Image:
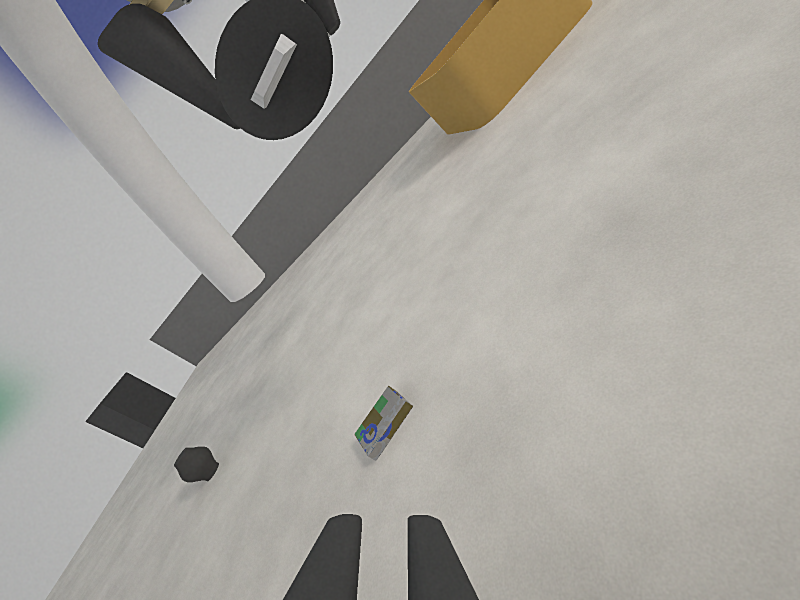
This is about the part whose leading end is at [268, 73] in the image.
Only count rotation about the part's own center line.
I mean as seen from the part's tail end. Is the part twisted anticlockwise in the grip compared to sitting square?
no

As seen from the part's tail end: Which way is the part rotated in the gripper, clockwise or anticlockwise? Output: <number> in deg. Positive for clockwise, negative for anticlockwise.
+16

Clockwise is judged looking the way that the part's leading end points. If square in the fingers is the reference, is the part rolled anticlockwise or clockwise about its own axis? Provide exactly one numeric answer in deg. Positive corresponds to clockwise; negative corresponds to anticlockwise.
+16

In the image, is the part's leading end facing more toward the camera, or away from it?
toward

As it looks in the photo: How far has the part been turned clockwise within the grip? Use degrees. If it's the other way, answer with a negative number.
-16
